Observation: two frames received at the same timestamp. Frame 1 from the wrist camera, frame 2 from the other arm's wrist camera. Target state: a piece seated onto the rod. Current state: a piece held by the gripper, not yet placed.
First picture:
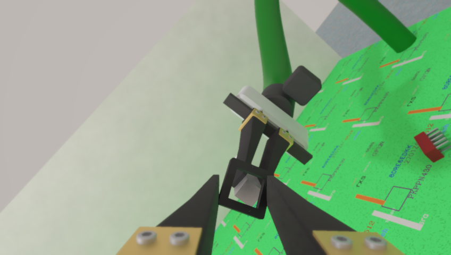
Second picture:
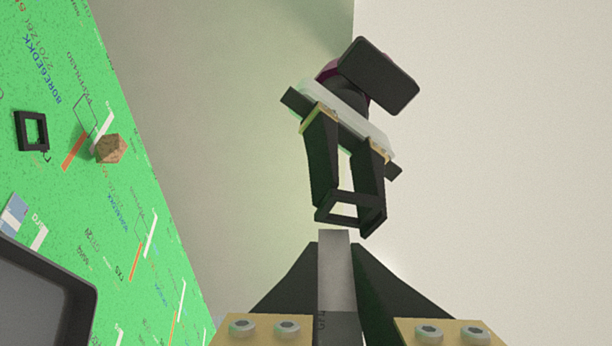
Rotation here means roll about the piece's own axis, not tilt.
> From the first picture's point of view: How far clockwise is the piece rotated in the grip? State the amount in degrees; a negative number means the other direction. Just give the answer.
16
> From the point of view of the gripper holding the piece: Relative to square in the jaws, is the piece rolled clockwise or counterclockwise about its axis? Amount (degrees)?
clockwise, 16 degrees
